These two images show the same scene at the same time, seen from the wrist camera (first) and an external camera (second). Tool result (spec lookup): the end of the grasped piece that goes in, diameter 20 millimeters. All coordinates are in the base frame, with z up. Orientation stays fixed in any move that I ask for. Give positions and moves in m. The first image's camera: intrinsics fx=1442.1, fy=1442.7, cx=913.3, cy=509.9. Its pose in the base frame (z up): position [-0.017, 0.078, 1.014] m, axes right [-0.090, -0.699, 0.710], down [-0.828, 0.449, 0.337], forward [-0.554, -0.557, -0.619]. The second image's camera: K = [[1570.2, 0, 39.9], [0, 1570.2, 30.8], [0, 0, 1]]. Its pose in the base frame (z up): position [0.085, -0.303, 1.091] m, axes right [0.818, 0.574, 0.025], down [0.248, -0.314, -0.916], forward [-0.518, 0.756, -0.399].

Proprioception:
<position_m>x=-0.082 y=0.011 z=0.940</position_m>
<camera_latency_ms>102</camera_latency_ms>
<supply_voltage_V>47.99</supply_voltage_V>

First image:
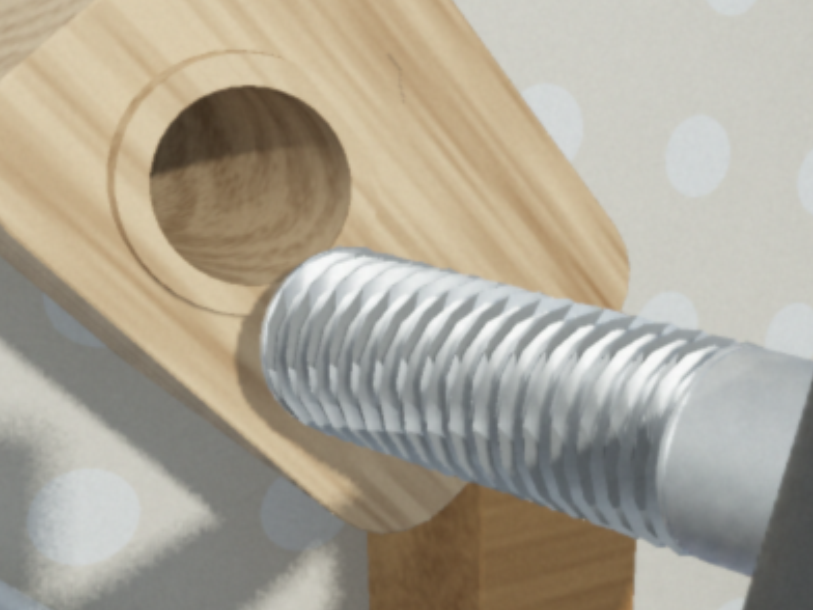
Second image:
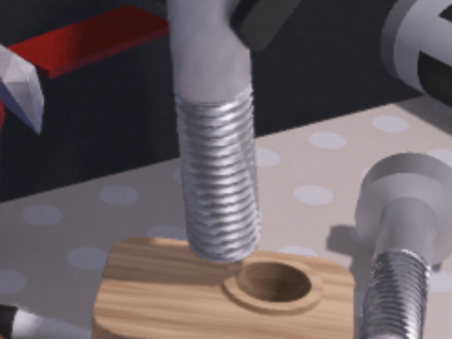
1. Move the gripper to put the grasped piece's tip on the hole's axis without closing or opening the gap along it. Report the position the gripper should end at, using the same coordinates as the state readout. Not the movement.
x=-0.067 y=0.011 z=0.940
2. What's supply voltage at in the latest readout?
47.99 V
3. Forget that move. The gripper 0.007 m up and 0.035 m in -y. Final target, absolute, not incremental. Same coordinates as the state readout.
x=-0.082 y=-0.024 z=0.947
